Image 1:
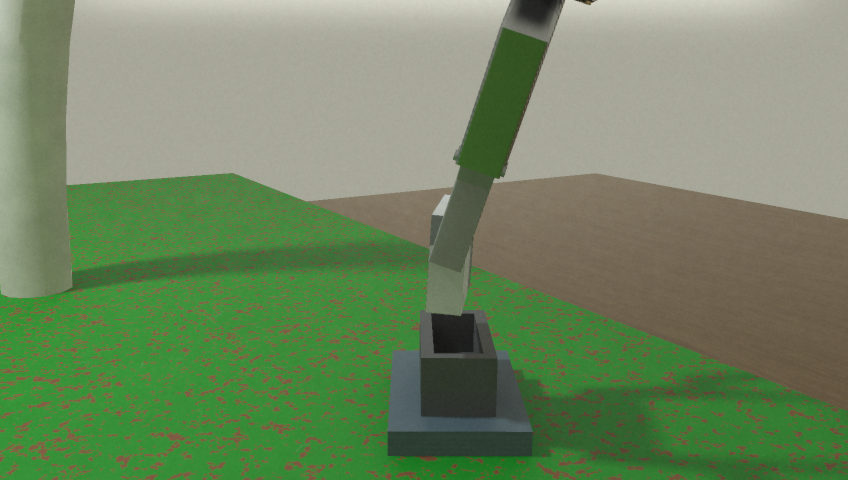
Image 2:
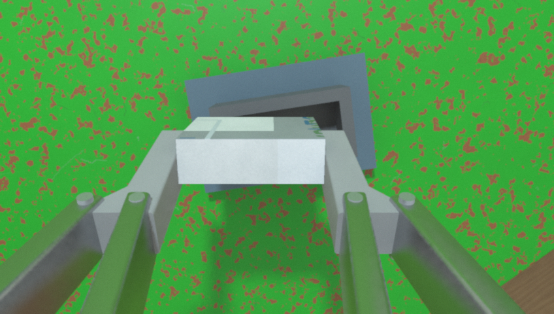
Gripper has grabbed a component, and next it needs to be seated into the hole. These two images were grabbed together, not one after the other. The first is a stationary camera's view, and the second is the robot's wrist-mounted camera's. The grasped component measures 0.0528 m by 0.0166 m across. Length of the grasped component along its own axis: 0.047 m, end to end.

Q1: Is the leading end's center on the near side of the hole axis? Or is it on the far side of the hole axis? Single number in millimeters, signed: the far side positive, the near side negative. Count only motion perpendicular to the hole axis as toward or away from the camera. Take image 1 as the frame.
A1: -13.5

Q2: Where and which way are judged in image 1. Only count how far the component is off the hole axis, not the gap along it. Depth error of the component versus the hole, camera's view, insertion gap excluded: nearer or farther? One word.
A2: nearer

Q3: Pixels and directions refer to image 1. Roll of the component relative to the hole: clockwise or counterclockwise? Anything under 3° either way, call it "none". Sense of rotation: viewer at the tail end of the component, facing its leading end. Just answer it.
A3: clockwise

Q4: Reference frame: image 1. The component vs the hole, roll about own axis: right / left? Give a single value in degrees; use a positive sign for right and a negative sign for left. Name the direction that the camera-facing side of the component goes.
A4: -9

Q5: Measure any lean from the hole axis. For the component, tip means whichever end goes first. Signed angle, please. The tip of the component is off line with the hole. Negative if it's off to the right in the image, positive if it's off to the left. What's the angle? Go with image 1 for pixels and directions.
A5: 3°

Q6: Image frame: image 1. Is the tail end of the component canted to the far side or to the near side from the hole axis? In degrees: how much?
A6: 0°

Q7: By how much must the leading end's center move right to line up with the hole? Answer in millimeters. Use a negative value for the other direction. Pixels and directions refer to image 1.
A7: 3.6
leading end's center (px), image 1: (449, 297)
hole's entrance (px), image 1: (455, 332)
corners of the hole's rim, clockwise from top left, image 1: (431, 313), (474, 313), (483, 353), (433, 353)
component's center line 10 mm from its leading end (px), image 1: (450, 278)
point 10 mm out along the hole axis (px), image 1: (455, 313)
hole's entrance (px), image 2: (284, 132)
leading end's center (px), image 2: (255, 135)
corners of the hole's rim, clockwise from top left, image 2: (222, 118), (339, 100), (344, 146), (230, 163)
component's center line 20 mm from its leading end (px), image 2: (253, 144)
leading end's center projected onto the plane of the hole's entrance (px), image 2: (257, 128)
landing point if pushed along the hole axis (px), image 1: (448, 341)

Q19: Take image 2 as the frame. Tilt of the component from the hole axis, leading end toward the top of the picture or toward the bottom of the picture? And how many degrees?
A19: 3° up

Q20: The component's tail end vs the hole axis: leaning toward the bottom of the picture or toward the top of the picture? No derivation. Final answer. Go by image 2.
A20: down
